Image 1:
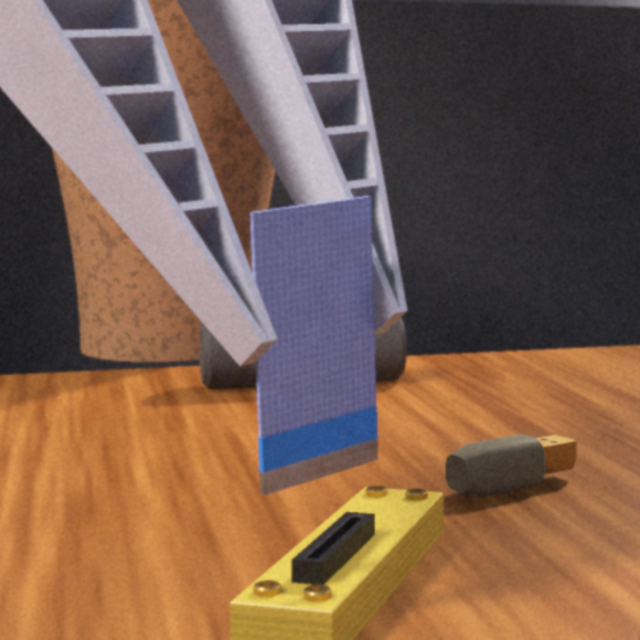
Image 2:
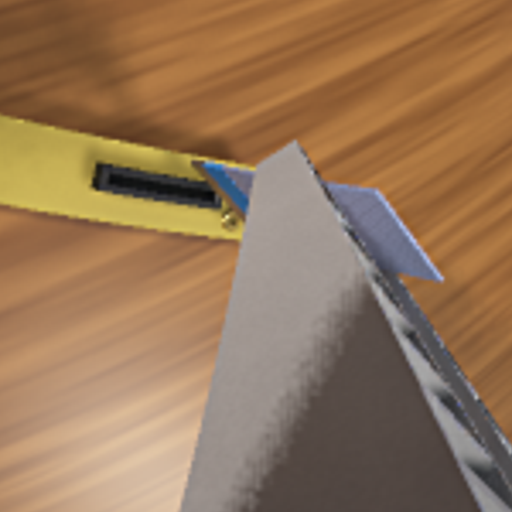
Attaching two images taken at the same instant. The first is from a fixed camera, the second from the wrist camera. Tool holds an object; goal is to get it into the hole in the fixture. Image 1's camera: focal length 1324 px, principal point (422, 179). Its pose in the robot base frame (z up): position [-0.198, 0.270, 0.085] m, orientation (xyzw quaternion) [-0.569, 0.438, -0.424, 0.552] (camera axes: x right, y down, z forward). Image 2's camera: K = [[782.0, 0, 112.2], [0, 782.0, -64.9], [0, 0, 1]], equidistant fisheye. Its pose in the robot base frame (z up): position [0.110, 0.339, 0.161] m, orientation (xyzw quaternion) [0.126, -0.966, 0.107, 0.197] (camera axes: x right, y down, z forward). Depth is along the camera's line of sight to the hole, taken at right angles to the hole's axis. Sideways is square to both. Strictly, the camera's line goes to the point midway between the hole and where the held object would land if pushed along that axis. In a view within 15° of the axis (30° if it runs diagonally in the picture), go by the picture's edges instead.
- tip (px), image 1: (321, 476)
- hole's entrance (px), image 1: (335, 535)
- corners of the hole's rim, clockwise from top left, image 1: (305, 557), (352, 514), (362, 515), (316, 558)
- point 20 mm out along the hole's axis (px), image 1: (335, 425)
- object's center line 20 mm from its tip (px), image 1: (317, 365)
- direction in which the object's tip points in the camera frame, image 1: [0.02, 0.99, 0.12]
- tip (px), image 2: (227, 201)
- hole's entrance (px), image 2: (164, 188)
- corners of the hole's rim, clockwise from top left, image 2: (110, 174), (217, 192), (215, 201), (108, 183)
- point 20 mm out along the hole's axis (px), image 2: (213, 201)
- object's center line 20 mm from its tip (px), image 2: (293, 215)
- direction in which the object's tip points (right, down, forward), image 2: [-0.49, 0.13, 0.86]
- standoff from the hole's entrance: 12.8 mm
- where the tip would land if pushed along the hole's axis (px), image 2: (195, 193)
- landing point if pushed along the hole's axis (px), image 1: (321, 548)
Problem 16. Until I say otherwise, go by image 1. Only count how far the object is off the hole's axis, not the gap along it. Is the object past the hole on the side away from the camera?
No
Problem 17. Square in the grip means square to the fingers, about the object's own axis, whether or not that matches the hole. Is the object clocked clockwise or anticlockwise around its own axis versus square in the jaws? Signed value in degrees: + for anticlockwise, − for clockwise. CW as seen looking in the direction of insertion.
0
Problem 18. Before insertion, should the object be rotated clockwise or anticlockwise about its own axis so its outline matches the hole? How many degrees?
32° anticlockwise
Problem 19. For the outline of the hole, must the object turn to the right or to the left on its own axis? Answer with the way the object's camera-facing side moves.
right
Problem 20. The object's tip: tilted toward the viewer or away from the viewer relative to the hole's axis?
away
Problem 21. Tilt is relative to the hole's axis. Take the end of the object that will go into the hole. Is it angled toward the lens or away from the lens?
Away from the lens
